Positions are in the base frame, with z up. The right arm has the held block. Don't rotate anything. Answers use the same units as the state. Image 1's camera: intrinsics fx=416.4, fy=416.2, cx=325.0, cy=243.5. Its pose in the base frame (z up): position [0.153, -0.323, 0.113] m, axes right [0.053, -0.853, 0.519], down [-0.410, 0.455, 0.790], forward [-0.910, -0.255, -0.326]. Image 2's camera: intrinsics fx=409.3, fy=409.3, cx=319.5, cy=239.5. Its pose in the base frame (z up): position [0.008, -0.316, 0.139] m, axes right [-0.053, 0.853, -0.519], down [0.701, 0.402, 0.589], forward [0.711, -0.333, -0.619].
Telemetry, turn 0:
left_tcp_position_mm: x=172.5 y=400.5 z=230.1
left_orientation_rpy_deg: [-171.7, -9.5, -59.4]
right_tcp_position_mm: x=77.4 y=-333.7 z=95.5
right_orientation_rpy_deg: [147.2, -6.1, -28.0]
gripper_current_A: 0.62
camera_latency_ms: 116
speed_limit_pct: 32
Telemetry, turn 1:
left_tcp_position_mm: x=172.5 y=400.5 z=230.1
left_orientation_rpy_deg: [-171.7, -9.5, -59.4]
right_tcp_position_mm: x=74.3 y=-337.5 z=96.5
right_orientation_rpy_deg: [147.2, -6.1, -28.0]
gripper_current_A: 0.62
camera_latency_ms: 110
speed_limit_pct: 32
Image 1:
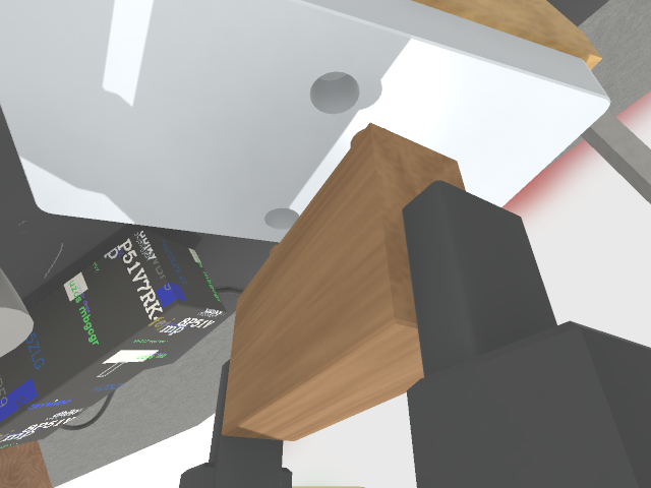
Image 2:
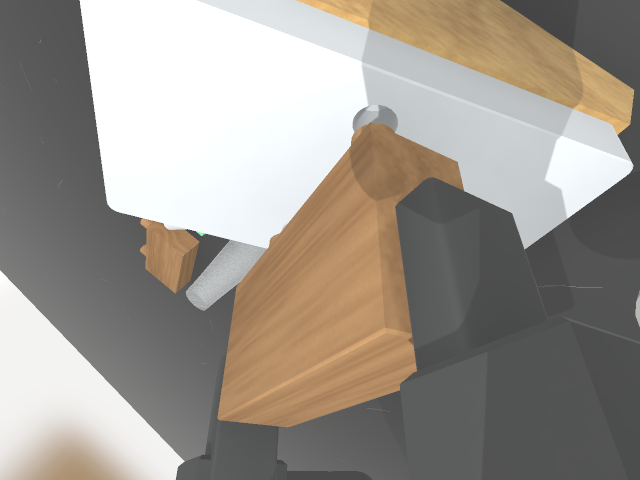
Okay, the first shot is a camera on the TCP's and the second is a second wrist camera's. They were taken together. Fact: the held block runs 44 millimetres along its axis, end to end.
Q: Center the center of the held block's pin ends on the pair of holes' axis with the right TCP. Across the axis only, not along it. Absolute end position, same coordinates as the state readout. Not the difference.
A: x=78.5 y=-334.3 z=94.1
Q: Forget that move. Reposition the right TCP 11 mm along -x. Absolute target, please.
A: x=63.3 y=-337.5 z=96.5
